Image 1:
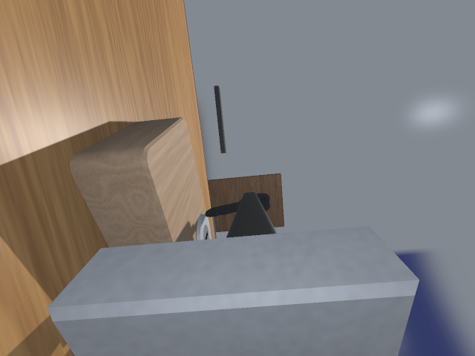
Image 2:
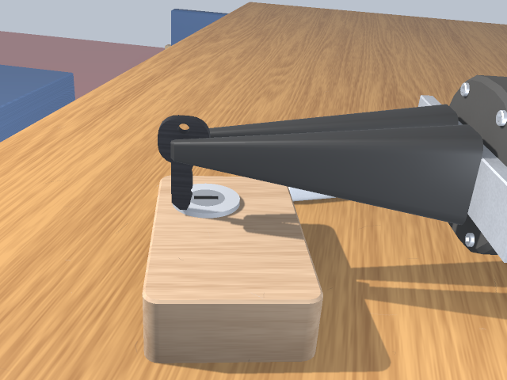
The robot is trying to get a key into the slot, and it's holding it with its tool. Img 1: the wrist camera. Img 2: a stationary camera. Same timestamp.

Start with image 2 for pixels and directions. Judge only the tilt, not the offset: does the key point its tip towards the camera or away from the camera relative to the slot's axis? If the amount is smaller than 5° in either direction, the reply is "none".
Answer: away
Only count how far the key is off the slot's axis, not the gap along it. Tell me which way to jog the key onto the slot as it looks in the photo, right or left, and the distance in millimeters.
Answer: Right, 8.8 millimeters
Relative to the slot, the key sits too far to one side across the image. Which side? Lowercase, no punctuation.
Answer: left
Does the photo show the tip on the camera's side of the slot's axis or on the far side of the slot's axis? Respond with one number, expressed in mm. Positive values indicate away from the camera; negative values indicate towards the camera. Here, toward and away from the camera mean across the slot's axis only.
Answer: -10.1
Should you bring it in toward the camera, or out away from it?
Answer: Out away from it
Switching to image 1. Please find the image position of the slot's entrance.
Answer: [206, 237]
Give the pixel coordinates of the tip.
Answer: [206, 214]
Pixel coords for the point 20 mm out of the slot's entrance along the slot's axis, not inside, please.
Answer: [240, 234]
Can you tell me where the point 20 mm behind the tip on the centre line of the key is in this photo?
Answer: [238, 207]
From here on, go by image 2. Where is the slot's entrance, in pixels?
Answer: [206, 197]
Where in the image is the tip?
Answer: [183, 208]
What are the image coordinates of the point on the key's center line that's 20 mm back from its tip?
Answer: [183, 163]
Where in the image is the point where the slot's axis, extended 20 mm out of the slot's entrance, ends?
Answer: [207, 151]
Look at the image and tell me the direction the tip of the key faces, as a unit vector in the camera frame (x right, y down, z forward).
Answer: [-0.08, 0.83, 0.56]
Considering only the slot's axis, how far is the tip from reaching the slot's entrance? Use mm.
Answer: 0.3 mm
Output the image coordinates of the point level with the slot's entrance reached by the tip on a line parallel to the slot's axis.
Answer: [183, 208]
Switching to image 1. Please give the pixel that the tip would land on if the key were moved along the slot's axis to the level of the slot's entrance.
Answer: [205, 214]
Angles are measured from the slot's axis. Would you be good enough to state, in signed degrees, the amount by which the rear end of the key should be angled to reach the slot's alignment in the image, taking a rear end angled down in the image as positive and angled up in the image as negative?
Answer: +6.6°
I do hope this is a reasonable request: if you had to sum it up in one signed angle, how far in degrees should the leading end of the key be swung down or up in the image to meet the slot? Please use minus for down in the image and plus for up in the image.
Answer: +6.6°
